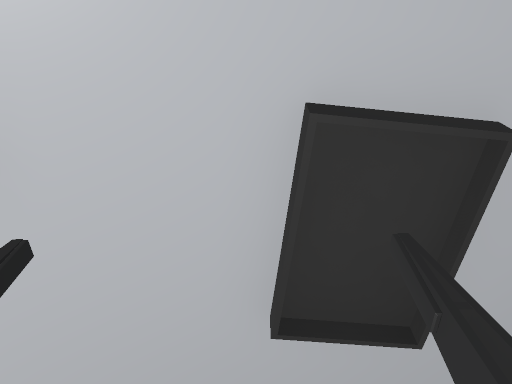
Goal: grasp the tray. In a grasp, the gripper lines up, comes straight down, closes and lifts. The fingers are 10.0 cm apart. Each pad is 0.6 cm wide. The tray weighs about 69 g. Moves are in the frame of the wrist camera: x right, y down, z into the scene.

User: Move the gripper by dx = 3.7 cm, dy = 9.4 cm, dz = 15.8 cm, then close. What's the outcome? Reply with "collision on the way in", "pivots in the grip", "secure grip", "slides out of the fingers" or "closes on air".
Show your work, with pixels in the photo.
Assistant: Open fingertips: (219, 349) and (363, 347)
Their height above the table: 1.2 cm
Way in: clear.
Between the pads: nothing. They close 0.7 cm to the side of it.
Answer: closes on air
